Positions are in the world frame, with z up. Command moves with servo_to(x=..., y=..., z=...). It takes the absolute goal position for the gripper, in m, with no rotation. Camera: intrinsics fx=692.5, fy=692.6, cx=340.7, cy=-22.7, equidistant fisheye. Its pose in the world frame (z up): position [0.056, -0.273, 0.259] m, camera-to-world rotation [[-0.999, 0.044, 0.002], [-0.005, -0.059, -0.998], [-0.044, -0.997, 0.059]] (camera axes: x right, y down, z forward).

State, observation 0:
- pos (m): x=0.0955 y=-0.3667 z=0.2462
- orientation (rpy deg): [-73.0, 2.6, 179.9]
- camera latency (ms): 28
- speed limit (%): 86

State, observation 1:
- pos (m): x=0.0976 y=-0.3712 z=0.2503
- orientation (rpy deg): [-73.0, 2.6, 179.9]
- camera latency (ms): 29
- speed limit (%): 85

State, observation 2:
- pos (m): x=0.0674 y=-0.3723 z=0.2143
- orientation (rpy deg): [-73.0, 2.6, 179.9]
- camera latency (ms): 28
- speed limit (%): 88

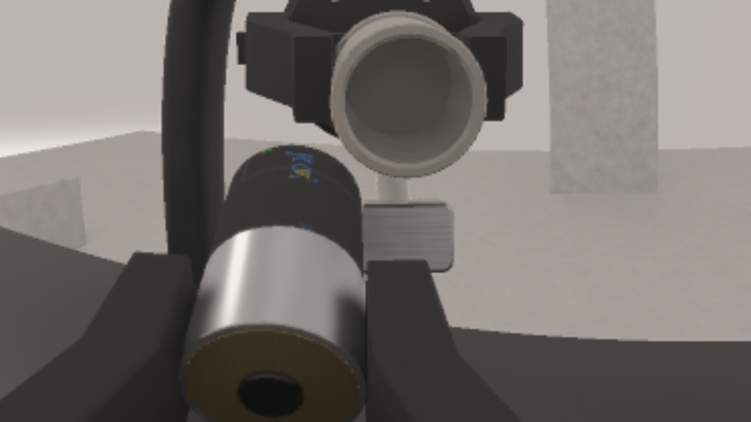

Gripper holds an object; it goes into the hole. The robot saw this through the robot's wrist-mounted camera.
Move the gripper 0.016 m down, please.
servo_to(x=0.0674, y=-0.3723, z=0.1983)
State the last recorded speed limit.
88%
